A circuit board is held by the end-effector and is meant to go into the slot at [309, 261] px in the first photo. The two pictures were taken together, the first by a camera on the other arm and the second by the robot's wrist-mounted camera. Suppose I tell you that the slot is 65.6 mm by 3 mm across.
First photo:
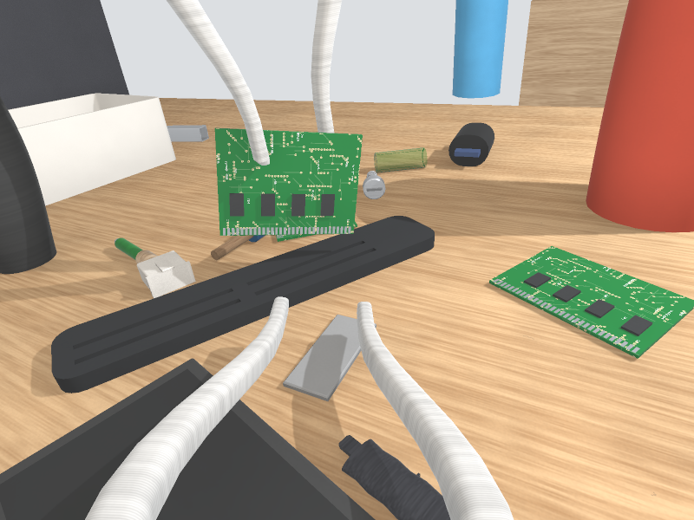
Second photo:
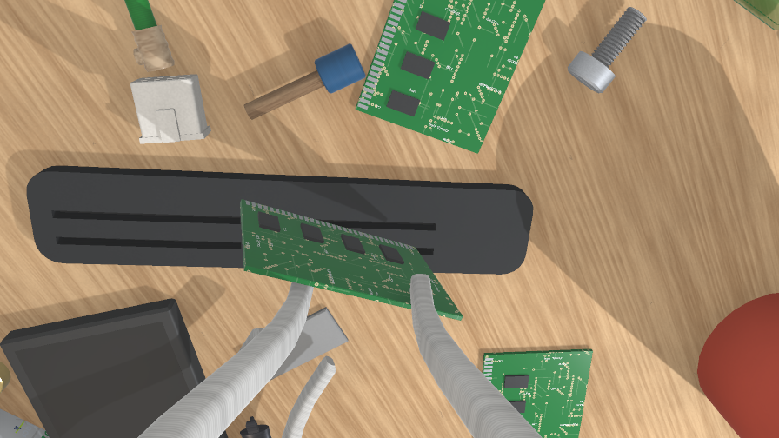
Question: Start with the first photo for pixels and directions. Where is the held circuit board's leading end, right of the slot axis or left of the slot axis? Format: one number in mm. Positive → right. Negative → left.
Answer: -7.9
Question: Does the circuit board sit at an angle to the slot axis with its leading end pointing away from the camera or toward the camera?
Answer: Toward
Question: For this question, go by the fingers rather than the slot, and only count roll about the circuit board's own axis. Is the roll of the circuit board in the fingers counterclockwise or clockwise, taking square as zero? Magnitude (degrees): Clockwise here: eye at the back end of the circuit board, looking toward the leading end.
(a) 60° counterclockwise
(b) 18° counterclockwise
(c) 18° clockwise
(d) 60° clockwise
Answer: c
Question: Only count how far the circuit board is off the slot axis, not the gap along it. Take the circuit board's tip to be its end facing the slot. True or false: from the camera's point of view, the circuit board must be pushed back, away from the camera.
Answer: False
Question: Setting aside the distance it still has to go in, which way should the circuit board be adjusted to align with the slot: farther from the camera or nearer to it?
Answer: Nearer
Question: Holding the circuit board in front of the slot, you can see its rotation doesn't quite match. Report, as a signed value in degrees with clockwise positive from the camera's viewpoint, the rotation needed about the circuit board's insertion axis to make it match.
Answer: -18 degrees
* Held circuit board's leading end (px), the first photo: (289, 234)
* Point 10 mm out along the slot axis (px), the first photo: (307, 243)
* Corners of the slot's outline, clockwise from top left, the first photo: (246, 282), (362, 240), (365, 242), (248, 285)
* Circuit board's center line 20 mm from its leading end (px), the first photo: (290, 194)
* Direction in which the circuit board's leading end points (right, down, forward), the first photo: [-0.08, 0.90, 0.42]
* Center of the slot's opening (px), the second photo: (349, 224)
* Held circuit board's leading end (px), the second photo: (332, 226)
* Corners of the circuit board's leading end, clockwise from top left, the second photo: (244, 199), (412, 245), (410, 249), (243, 204)
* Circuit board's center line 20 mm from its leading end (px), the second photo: (342, 250)
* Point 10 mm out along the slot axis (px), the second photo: (350, 234)
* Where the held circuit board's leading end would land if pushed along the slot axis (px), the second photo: (333, 210)
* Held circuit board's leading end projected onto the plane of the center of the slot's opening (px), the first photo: (293, 261)
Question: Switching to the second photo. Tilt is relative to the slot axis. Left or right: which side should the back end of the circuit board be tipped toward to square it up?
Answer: Left
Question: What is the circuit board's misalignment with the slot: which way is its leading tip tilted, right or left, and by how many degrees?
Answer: Left, 10 degrees
